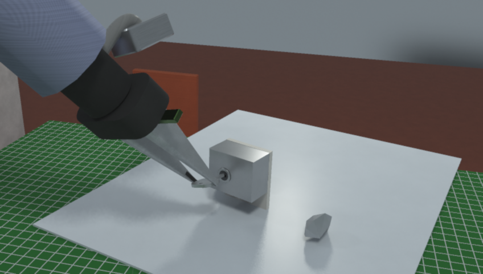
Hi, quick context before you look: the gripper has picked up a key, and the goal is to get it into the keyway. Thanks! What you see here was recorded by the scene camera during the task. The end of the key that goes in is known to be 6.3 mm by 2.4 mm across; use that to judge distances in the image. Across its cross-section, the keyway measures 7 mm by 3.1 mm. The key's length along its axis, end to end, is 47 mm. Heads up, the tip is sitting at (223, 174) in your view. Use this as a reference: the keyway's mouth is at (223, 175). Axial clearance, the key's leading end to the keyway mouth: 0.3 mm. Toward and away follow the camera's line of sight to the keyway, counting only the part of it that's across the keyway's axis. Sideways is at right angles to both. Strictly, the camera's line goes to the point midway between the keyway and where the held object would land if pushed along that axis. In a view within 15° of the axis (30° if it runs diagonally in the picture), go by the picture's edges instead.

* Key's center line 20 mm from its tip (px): (213, 179)
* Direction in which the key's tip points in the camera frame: [0.55, -0.20, 0.81]
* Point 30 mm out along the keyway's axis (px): (207, 185)
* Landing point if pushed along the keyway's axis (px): (223, 174)
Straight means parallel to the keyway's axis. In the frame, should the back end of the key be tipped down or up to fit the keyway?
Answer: down
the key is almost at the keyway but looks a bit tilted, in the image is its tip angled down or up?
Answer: its tip is angled down.
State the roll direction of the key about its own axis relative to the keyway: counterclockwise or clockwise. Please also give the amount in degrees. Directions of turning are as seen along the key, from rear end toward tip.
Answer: Hard to tell from this view: probably between 0° and 58° counterclockwise. I'd look again from closer, or from another side.
